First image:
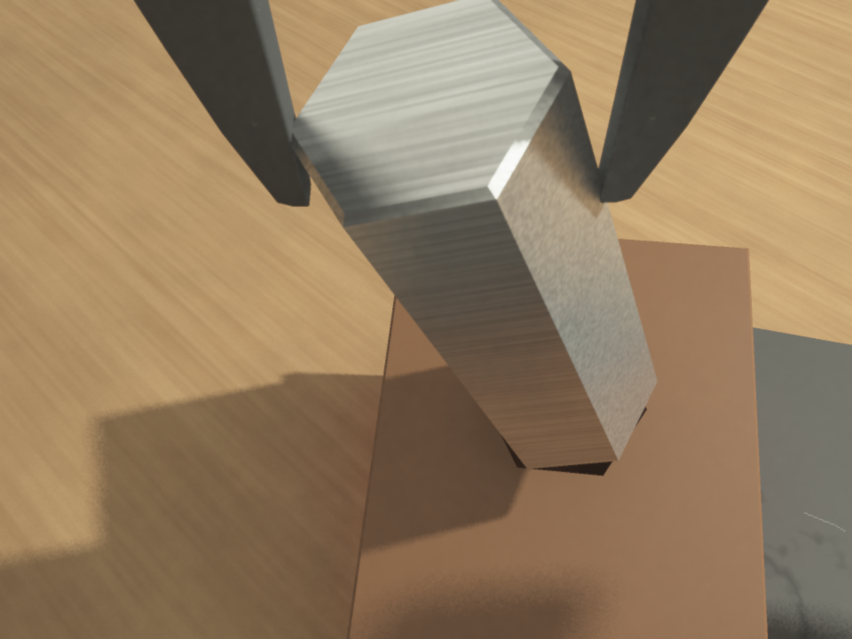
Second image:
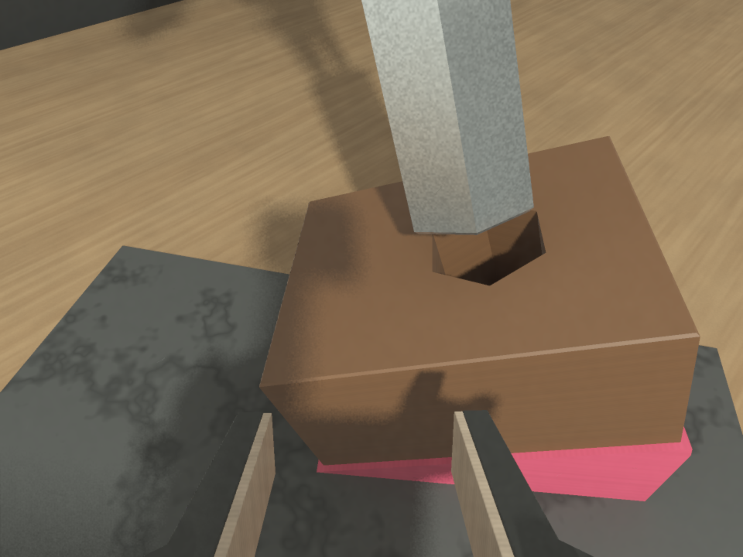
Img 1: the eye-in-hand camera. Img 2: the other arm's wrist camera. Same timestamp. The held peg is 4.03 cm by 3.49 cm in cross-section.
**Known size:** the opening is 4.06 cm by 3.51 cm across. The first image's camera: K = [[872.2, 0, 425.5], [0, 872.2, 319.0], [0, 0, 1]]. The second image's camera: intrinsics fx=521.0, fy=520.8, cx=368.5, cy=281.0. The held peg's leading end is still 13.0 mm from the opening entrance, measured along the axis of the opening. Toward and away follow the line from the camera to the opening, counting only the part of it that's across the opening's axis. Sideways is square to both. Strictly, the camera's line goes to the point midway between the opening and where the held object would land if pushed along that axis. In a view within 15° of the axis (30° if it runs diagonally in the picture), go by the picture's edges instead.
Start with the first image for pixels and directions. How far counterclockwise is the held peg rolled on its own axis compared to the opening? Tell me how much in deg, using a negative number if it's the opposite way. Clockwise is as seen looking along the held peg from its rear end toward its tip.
6

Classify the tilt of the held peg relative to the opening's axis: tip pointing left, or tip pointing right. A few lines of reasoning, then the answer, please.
Tip at (568,393)
50 mm back along its center line: (515,290)
If it were straight, that would be at (599,299)
The difference has a component of 82.3 px left
At about 5.59 px/mm, that's 82.3 / 5.59 = 14.7 mm
Its rear end leans asin(14.7 / 50) = 17° that way, so its tip points right
Final answer: Right

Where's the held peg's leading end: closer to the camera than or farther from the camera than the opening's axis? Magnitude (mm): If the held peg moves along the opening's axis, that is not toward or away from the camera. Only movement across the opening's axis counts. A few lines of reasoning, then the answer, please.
The first image: tip at (568,393), opening at (563,401)
The second image: tip at (469,211), opening at (485,241)
Let g be the gap along the axis, d the offset away from the first image's camera, and s the offset to the right in the first image
s ≈ 0.6 mm
In the first image it looks 2.1 mm out along the axis: 0.34 g + 0.94 d = 2.1
In the second image it looks 9.9 mm out along the axis: 0.75 g - 0.21 d - 0.63 s = 9.9
Solving: g = 13.0 mm, d = -2.5 mm
Final answer: 2.5 mm closer
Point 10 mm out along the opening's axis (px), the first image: (567,387)
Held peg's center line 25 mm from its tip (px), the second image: (456,131)
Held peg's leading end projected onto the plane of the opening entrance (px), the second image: (477,242)
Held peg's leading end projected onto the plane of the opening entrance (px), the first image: (562,411)

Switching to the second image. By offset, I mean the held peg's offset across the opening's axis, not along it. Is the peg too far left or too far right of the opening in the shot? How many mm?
Left, 2.5 mm

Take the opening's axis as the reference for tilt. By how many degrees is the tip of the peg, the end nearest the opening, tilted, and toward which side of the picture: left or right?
3° to the left

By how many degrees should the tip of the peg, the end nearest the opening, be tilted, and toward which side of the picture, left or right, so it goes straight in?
3° to the right
